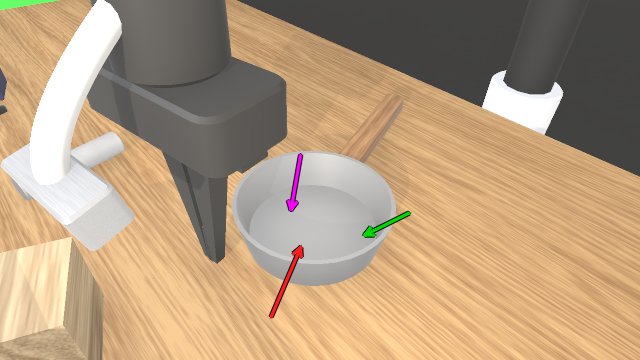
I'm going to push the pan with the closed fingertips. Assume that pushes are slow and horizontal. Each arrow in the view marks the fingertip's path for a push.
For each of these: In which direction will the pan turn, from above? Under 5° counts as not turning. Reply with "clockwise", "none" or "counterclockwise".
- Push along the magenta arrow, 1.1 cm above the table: counterclockwise
